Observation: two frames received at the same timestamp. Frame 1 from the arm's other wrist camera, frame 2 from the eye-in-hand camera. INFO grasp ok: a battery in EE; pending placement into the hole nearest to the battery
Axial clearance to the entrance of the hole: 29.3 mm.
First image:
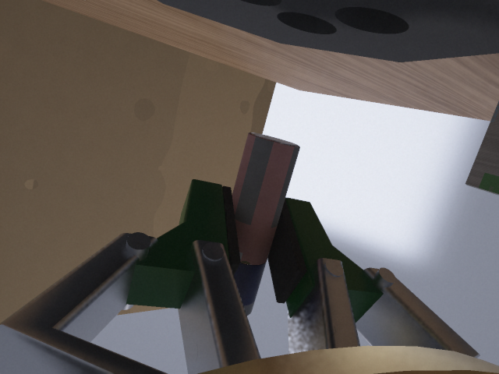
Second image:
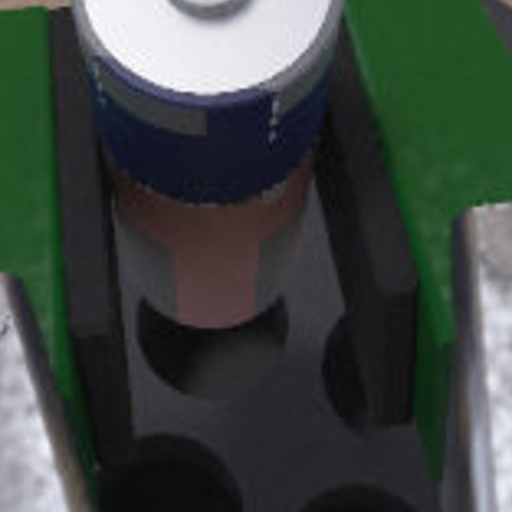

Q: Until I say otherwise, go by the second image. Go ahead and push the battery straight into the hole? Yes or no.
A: Yes. It's lined up and straight, so push it straight in.
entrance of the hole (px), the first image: (306,23)
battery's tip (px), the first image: (274,138)
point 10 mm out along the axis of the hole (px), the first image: (295,64)
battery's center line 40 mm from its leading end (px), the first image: (237,273)
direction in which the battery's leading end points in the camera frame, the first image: [0.25, -0.94, -0.21]
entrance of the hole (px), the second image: (212,321)
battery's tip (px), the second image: (210,241)
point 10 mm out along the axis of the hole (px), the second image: (211,297)
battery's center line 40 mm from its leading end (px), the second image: (208,52)
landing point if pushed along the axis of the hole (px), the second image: (212,322)
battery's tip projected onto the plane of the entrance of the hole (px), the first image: (306,23)
